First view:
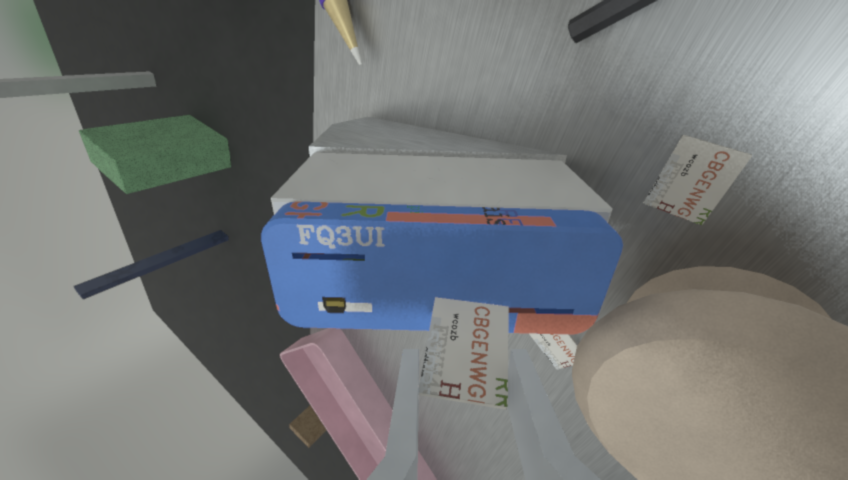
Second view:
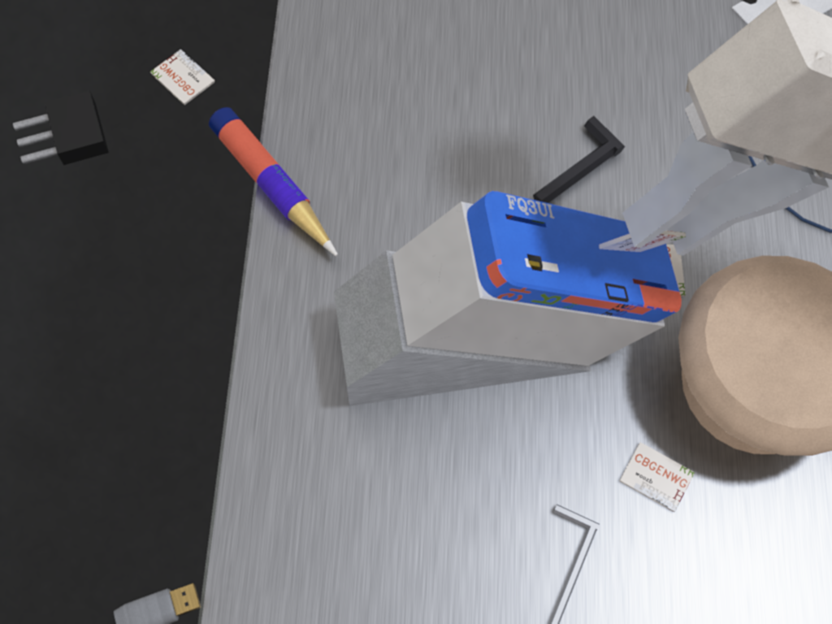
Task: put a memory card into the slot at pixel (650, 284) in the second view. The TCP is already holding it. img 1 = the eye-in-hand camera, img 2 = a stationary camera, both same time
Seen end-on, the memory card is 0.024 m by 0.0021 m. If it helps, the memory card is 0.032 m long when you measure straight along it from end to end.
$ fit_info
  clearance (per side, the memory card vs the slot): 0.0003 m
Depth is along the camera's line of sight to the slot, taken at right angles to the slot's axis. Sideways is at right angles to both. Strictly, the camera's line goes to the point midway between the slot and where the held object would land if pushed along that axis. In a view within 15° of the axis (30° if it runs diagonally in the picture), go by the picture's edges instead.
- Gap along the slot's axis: 0.009 m

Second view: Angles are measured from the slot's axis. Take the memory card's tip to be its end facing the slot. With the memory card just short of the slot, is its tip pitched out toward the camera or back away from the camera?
Back away from the camera

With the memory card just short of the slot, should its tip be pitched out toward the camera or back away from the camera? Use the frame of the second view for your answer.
Out toward the camera
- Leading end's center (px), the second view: (619, 248)
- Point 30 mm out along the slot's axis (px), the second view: (697, 257)
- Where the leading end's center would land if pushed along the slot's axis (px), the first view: (468, 286)
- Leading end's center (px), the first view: (471, 303)
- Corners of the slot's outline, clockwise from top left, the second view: (632, 278), (666, 284), (667, 289), (633, 283)

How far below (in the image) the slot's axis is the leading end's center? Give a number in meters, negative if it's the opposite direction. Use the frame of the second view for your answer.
-0.022

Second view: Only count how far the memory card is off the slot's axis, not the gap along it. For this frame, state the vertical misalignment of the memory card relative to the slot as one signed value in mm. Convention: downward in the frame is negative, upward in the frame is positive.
+22 mm
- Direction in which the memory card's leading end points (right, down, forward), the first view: [0.17, -0.70, 0.70]
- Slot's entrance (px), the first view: (540, 311)
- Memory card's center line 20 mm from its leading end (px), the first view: (465, 359)
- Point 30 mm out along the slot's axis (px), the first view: (568, 379)
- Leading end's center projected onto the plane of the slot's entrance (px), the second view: (605, 256)

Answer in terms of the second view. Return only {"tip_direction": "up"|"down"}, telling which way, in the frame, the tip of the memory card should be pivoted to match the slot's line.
{"tip_direction": "down"}

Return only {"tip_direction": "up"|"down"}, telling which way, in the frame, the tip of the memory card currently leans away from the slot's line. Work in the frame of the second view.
{"tip_direction": "up"}
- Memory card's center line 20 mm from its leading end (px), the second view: (647, 238)

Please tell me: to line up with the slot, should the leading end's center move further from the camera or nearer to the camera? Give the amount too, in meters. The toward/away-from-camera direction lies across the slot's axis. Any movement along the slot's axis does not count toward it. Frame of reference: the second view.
0.020 m further

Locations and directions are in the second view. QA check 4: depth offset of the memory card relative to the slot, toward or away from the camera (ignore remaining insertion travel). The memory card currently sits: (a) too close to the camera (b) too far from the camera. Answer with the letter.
a
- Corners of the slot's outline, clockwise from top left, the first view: (508, 307), (574, 309), (572, 314), (506, 312)

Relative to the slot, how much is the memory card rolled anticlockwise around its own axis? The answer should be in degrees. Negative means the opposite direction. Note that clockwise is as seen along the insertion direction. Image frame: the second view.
2
